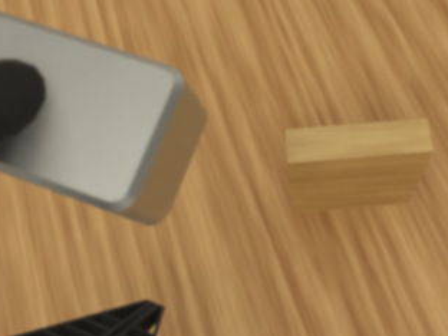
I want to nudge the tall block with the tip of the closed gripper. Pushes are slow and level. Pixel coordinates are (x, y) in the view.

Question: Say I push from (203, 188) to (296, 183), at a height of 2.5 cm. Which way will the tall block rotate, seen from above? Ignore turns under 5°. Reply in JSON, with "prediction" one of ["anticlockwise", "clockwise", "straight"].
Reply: {"prediction": "straight"}
